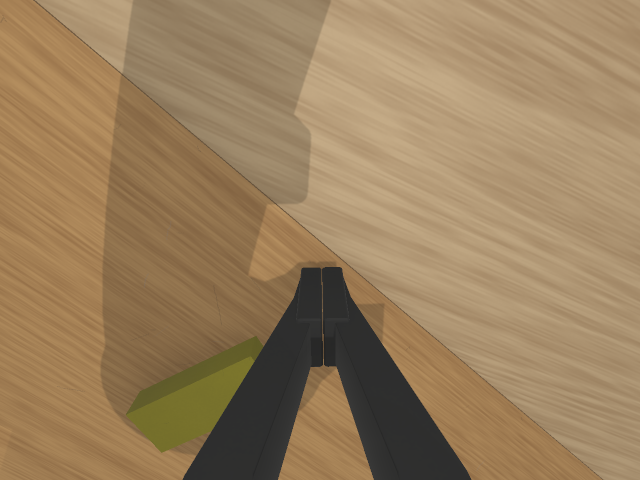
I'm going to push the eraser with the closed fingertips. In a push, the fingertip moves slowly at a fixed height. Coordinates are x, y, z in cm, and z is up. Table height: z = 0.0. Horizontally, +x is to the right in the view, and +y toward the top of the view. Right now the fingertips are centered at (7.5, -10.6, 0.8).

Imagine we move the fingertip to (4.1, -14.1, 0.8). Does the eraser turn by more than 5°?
No.
